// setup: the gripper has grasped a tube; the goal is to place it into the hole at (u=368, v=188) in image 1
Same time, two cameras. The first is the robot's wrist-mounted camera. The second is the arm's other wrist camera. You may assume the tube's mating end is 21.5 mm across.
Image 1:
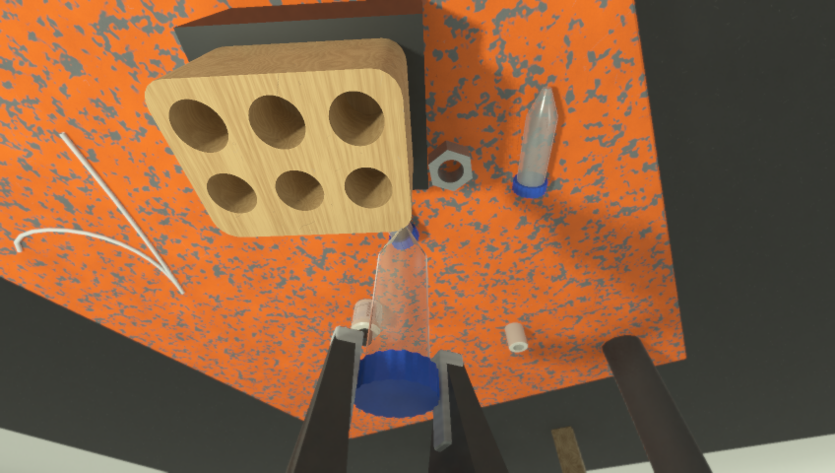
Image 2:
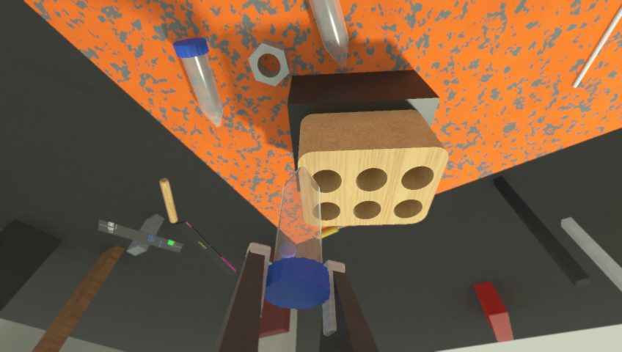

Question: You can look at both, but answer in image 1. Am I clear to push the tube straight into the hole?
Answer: No. Move the tube 18.9 mm left and 15.5 mm to the near side. Then push it straight in.
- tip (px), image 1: (404,231)
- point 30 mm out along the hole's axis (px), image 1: (360,230)
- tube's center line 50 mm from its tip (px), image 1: (399,318)
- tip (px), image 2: (302,169)
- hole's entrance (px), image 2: (326,181)
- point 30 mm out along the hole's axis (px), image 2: (328,213)
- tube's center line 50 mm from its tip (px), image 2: (299,234)
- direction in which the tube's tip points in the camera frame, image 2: [0.00, -0.66, 0.75]
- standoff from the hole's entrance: 9.1 mm
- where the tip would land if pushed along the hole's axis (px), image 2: (302,161)
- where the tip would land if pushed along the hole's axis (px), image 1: (404,220)
